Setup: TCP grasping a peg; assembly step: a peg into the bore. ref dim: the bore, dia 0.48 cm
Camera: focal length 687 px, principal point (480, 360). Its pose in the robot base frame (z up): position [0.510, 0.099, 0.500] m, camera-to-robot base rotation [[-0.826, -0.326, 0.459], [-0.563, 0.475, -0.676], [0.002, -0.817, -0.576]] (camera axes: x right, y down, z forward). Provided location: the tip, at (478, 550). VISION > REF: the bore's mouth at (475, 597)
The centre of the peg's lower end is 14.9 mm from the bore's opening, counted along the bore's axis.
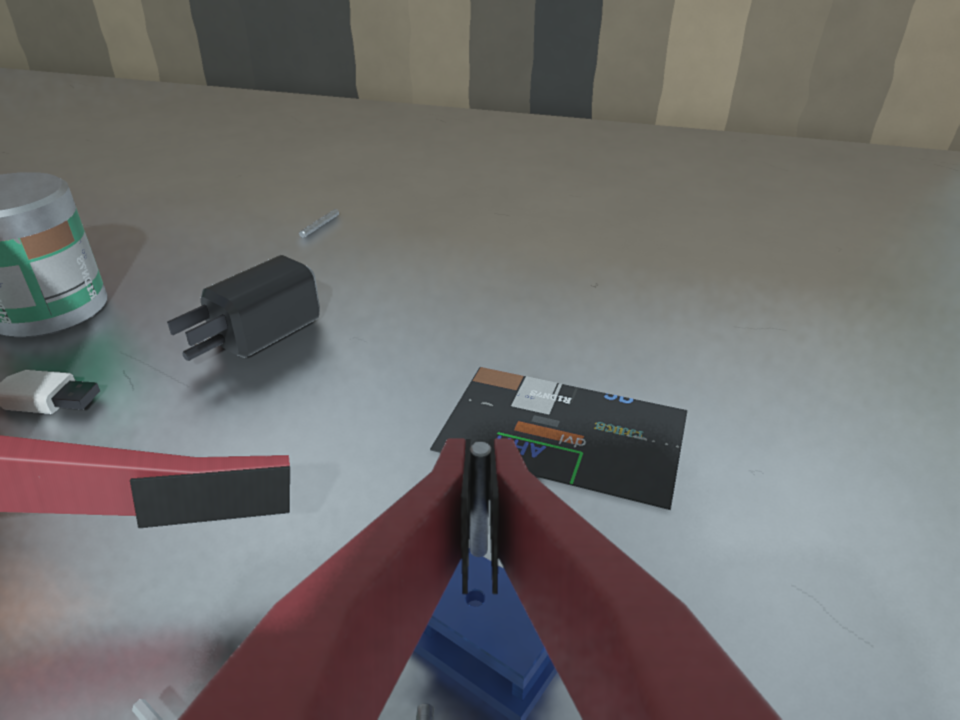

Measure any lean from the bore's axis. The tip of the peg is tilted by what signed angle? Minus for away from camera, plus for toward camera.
-3°
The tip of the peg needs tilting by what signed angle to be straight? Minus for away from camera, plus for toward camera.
+3°
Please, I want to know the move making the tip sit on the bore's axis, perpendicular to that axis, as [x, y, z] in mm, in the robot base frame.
[-0.6, 2.6, 0.0]
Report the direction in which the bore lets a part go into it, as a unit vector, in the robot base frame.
[0.00, 0.00, -1.00]
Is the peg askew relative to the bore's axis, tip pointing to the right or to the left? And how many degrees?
0 degrees
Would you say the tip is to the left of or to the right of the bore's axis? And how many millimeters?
Right, 1 mm
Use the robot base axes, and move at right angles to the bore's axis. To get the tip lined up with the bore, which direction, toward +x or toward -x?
-x
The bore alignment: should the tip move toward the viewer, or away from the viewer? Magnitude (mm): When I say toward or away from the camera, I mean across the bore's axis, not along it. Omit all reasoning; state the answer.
Toward, 3 mm
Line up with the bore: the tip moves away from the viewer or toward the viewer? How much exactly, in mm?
Toward, 3 mm
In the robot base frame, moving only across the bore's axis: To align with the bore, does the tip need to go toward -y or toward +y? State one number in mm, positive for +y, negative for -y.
3
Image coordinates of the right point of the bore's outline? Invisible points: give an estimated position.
(484, 597)
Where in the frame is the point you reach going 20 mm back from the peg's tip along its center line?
(479, 496)
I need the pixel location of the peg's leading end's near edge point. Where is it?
(478, 558)
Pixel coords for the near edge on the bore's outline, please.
(475, 605)
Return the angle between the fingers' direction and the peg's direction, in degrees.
60 degrees
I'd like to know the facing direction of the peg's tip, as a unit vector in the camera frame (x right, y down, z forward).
[-0.01, 0.79, 0.62]
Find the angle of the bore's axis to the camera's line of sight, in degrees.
36 degrees
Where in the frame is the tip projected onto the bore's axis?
(474, 559)
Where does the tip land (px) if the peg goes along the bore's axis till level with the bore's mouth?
(478, 589)
